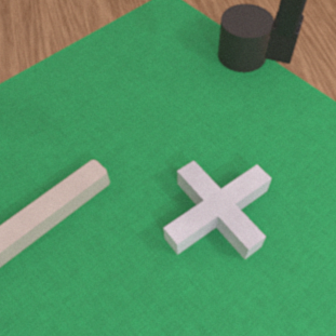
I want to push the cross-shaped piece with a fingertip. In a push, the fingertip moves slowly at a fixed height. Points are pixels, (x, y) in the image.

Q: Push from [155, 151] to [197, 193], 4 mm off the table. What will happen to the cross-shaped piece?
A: It slides along with almost no turn.
